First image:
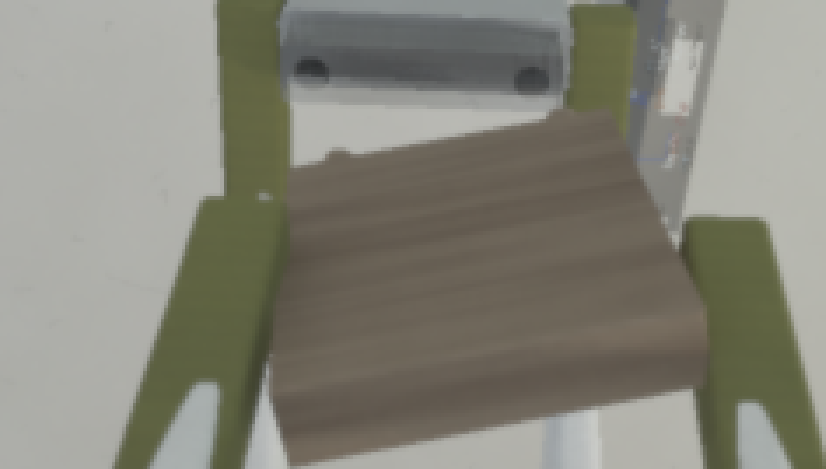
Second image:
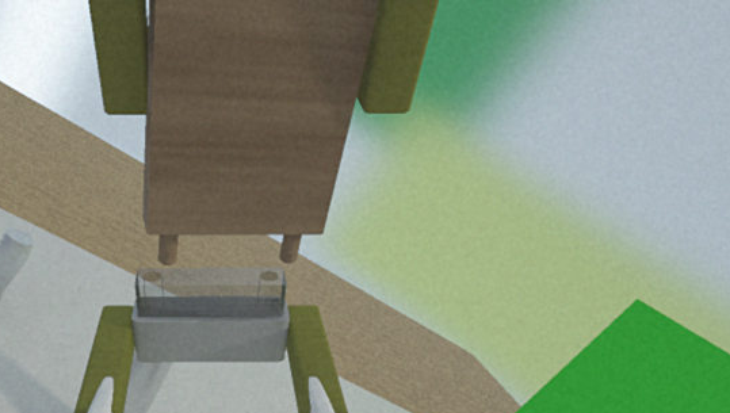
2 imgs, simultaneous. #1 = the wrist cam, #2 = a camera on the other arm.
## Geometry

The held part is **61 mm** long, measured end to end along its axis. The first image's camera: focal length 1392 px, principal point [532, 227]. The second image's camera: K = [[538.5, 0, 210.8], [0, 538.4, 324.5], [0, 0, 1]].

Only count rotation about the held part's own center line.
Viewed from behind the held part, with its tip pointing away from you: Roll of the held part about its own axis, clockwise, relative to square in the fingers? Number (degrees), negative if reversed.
-12
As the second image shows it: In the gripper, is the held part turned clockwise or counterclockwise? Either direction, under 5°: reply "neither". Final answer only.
Counterclockwise
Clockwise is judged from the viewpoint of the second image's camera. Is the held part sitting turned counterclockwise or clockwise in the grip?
Counterclockwise
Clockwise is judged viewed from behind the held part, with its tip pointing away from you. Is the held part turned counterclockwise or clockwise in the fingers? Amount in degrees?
Counterclockwise, 12°
